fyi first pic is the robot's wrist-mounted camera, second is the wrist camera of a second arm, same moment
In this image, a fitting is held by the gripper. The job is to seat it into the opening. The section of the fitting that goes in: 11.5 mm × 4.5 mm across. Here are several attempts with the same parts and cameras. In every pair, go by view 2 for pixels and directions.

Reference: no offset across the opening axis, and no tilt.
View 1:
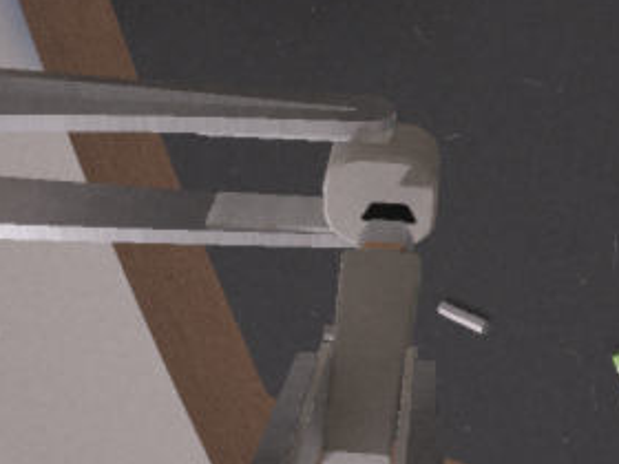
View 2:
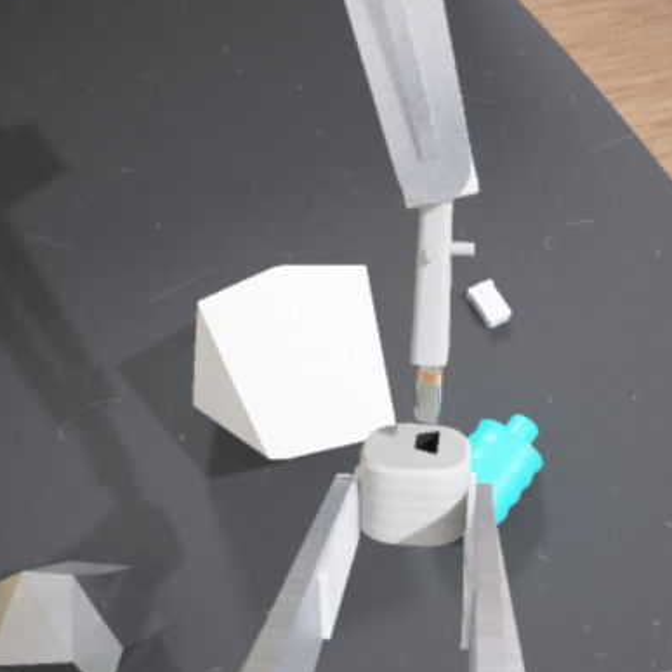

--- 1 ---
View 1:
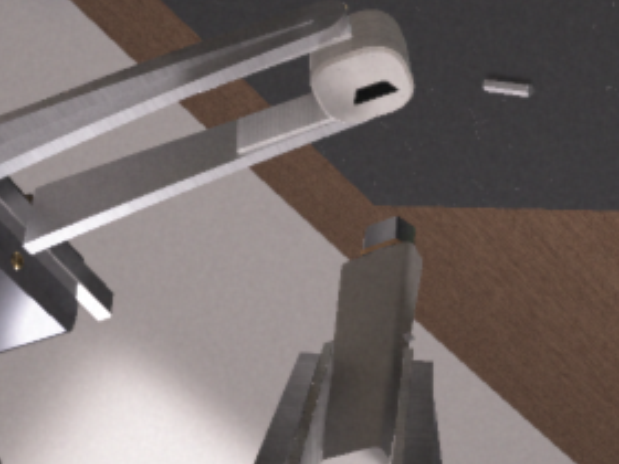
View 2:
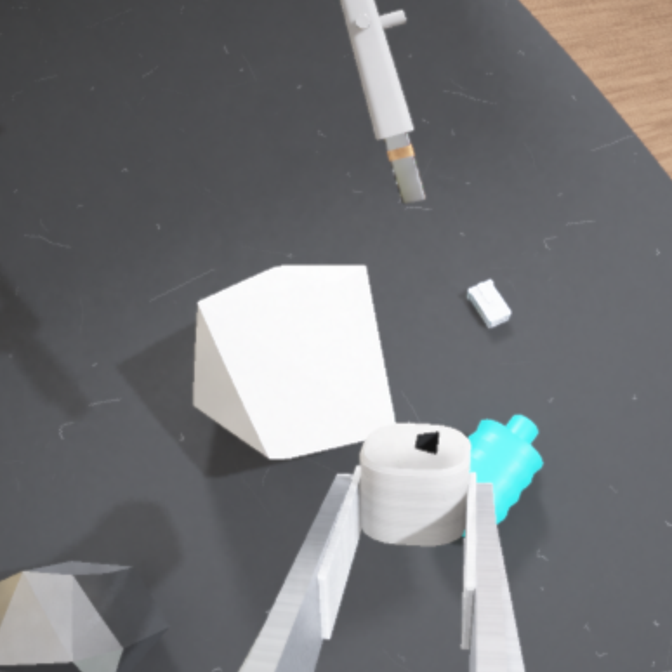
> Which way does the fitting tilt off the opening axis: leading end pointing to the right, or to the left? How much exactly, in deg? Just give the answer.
18° right
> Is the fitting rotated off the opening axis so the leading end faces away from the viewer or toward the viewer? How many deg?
3° away
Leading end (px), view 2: (413, 199)
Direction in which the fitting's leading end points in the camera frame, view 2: [0.25, 0.89, 0.38]

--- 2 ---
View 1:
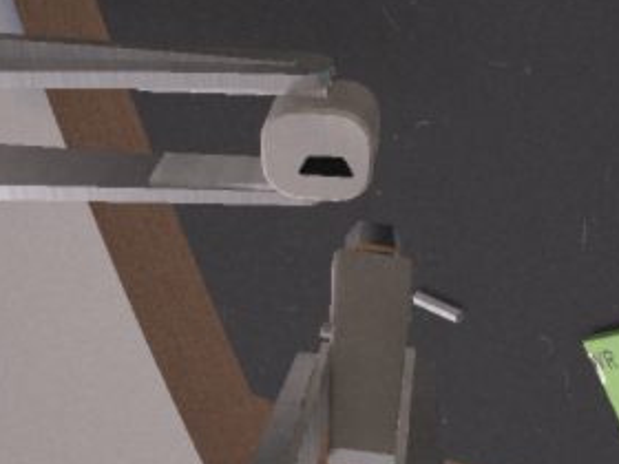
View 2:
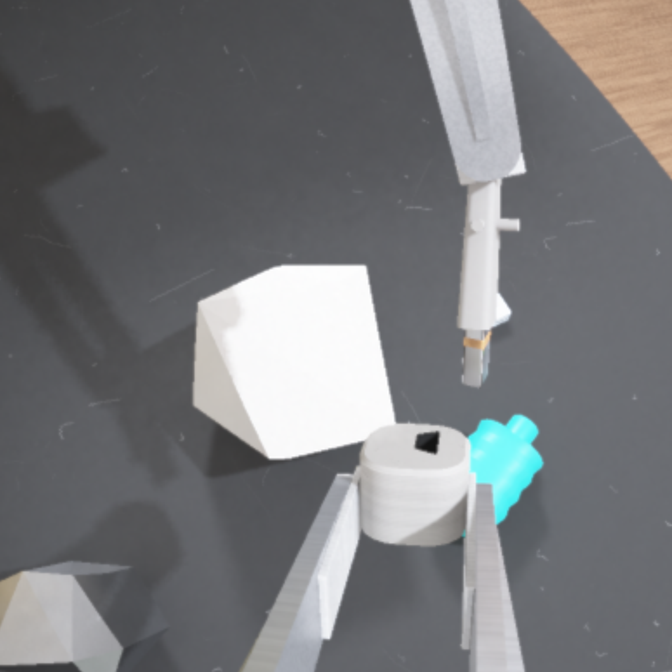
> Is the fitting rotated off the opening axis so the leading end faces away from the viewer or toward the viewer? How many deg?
3° toward
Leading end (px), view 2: (474, 380)
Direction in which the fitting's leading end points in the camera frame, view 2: [-0.05, 0.96, 0.28]
